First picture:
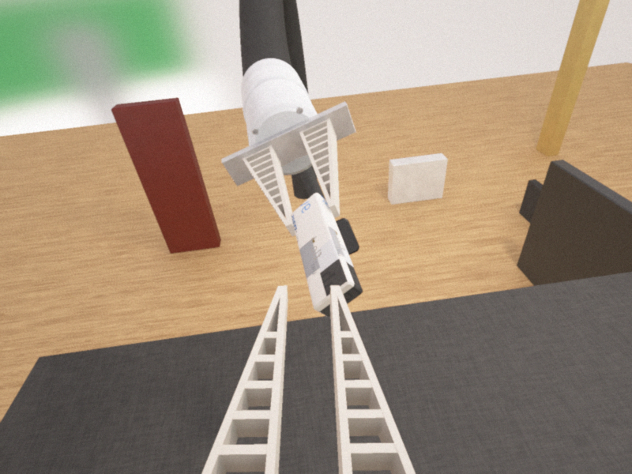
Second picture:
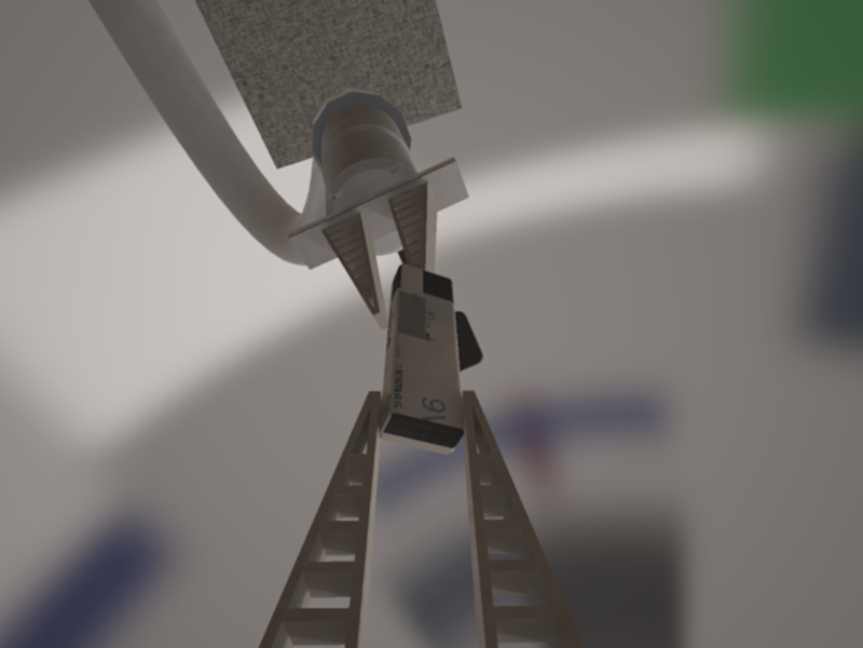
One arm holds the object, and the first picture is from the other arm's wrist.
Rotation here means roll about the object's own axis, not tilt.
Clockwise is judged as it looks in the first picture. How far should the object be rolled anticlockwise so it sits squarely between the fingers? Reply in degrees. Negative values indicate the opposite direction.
-21
